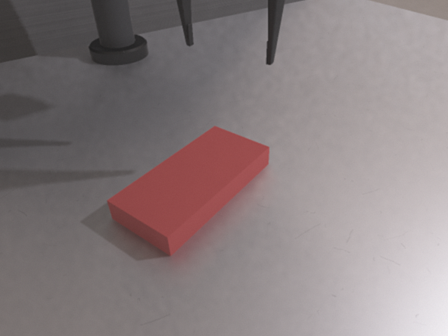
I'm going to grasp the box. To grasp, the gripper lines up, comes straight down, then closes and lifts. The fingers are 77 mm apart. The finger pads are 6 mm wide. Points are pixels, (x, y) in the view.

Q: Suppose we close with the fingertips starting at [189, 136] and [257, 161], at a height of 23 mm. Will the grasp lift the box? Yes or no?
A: No
